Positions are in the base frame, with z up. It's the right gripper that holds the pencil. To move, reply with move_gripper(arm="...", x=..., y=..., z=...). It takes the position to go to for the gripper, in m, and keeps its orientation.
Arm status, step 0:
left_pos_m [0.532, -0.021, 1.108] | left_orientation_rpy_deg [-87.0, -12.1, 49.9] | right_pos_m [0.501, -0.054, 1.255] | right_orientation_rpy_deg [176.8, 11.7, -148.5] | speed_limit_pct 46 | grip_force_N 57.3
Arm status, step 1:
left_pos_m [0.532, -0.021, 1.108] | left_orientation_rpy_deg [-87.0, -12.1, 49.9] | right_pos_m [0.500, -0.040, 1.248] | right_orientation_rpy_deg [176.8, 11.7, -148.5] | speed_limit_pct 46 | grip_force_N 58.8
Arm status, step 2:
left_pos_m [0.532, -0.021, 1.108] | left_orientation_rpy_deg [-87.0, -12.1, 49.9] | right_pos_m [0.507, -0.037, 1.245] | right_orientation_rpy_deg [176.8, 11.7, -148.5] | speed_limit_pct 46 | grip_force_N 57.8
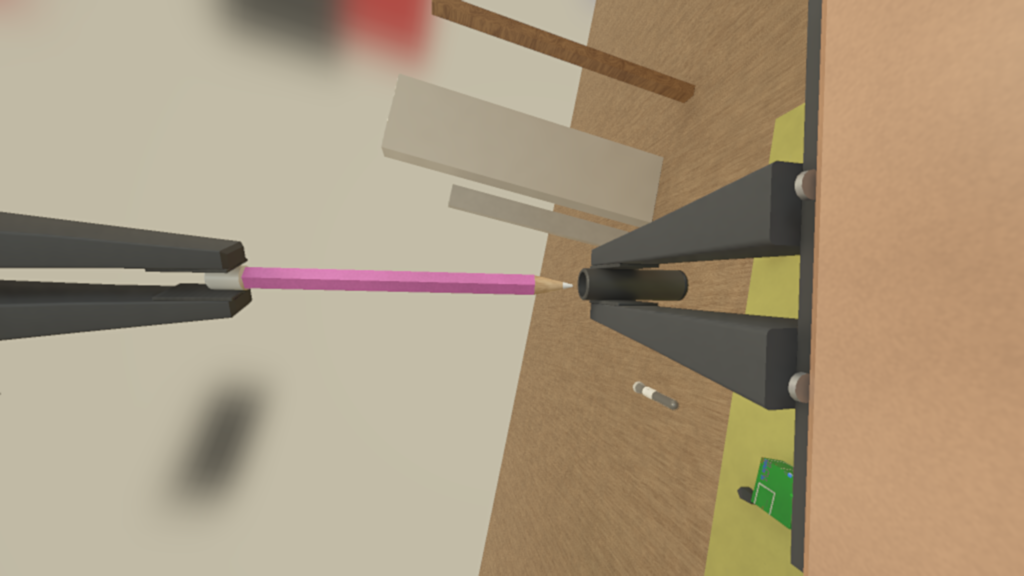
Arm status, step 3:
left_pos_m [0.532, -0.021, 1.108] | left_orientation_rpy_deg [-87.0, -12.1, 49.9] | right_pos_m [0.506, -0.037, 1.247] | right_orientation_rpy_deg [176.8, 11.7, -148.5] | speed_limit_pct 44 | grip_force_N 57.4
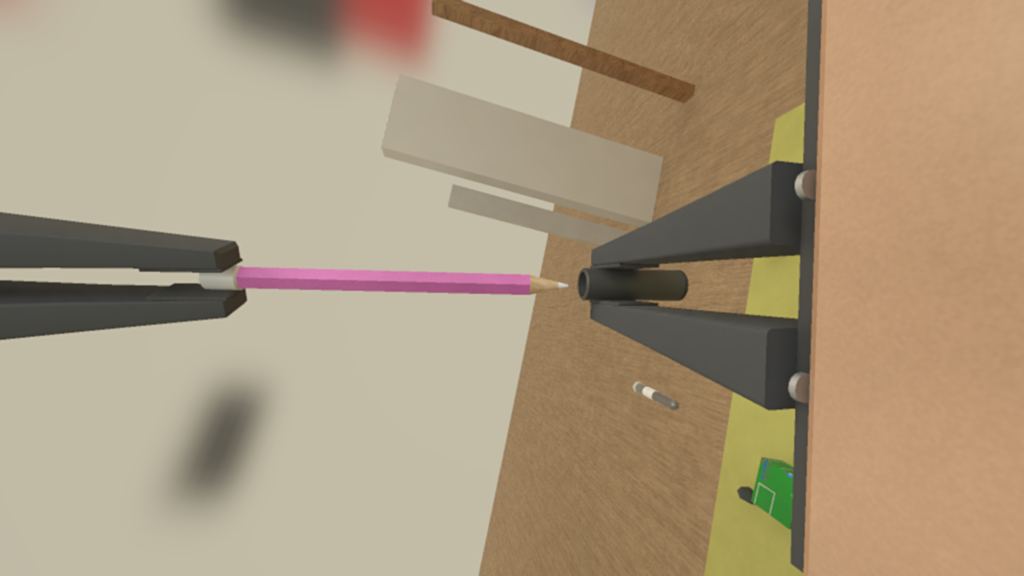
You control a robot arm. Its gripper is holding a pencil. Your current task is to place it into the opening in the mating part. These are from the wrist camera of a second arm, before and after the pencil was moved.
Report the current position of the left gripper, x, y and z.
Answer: [0.532, -0.021, 1.108]
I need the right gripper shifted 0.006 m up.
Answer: move_gripper(arm="right", x=0.506, y=-0.037, z=1.253)
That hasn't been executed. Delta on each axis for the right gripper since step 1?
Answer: [0.006, 0.003, -0.001]
